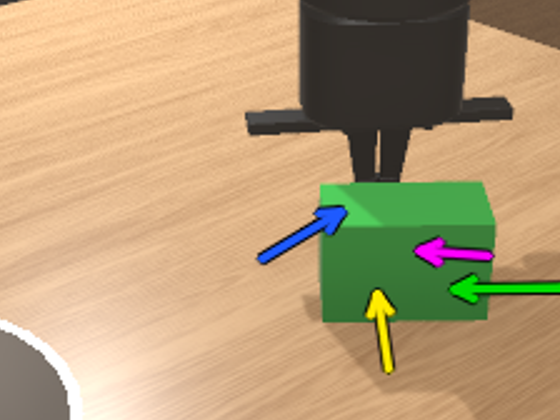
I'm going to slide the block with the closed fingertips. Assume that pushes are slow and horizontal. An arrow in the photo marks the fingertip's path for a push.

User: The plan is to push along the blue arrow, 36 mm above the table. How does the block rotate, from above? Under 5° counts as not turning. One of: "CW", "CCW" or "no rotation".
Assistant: CW
